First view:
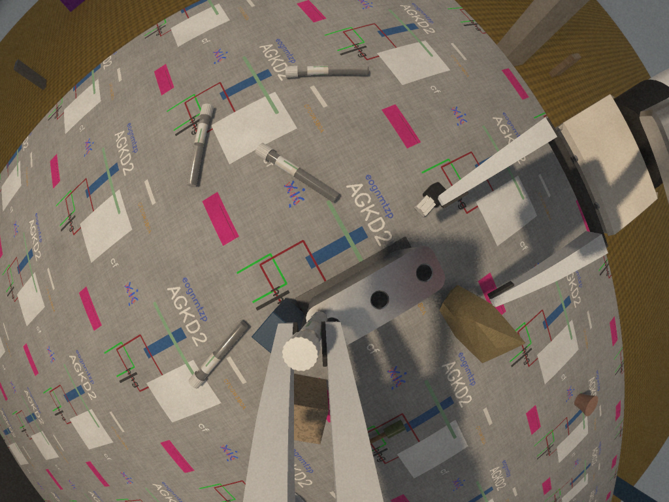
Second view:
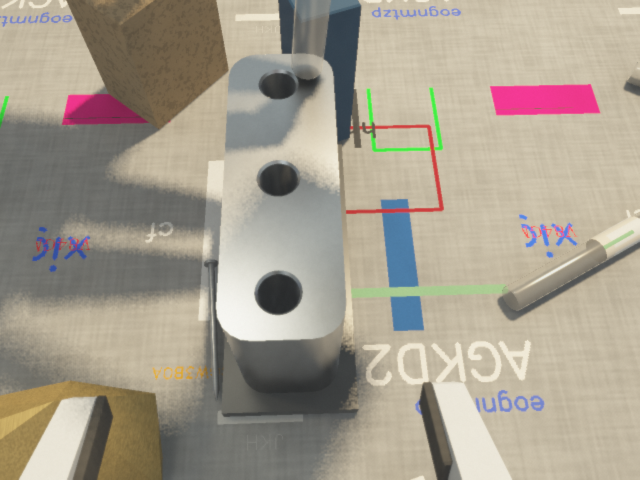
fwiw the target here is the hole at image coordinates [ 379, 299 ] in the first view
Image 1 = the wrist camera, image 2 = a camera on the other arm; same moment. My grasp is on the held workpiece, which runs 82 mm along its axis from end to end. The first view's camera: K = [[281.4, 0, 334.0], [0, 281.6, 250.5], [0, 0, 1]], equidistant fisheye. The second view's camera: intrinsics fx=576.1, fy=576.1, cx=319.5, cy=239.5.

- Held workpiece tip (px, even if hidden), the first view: (319, 318)
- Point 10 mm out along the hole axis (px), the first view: (383, 302)
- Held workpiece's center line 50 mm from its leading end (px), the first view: (310, 335)
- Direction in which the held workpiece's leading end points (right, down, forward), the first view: [0.03, 0.09, 1.00]
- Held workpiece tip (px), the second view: (306, 69)
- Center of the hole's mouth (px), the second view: (278, 177)
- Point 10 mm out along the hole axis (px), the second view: (276, 156)
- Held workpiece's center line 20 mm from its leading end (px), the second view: (311, 14)
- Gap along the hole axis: 2.1 mm
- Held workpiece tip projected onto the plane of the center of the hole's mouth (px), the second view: (306, 74)
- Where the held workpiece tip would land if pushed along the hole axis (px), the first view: (319, 318)
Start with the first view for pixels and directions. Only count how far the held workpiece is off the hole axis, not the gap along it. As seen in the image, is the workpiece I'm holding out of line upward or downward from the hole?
downward
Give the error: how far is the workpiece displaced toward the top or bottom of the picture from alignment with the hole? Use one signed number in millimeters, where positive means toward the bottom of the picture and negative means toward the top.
+11.0 mm
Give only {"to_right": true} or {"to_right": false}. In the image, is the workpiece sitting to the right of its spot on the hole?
{"to_right": false}
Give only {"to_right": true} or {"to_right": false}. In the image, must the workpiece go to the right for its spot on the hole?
{"to_right": true}
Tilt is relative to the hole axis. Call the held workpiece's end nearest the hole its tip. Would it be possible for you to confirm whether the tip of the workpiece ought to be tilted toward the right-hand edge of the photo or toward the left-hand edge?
It ought to be tilted toward the left-hand edge.
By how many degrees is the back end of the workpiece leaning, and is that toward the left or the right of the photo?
4.9°, toward the left.
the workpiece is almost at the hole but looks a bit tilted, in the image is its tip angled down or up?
its tip is angled down.
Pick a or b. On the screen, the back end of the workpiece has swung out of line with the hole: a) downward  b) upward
b
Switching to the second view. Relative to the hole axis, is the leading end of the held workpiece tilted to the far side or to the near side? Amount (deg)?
Near side, 2.8°
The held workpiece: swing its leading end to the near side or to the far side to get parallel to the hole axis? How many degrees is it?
Far side, 2.8°
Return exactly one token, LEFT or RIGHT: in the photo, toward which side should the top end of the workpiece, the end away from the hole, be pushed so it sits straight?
LEFT
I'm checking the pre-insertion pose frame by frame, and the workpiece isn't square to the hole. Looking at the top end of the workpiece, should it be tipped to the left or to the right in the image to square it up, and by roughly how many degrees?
To the left, about 4.9°
